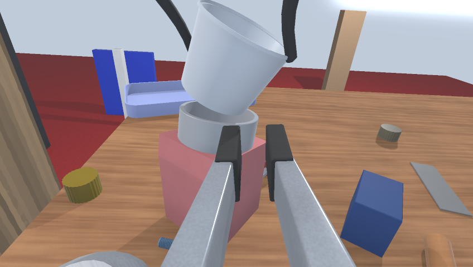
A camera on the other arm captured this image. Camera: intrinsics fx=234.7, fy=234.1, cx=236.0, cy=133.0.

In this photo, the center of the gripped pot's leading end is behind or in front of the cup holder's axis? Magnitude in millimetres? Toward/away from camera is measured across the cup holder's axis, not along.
Can't tell exactly from this view: somewhere between 10.0 mm in front and 2.0 mm behind. A closer look or another angle would help.
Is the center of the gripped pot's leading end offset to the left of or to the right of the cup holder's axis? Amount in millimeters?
5.2 mm left
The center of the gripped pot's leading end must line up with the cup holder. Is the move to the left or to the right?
right
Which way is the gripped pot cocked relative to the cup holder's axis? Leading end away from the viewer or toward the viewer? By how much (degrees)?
15.0° away
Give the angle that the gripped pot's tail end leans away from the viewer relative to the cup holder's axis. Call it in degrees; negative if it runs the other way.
-15.0
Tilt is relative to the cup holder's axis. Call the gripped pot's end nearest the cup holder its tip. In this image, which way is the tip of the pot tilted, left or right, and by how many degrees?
Left, 18.2 degrees
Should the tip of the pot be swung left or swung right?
It should be swung right.
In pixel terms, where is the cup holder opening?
(219, 110)
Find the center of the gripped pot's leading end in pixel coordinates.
(215, 92)
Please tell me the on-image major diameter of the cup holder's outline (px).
71
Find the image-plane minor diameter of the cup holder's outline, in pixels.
20
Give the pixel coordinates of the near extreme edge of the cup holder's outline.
(219, 122)
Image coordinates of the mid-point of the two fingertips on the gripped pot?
(237, 60)
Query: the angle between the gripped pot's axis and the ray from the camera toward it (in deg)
64.5
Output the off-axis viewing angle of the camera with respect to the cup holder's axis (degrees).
74.1
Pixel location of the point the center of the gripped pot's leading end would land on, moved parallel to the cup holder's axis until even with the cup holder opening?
(213, 110)
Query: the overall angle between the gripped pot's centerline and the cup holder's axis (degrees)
23.4
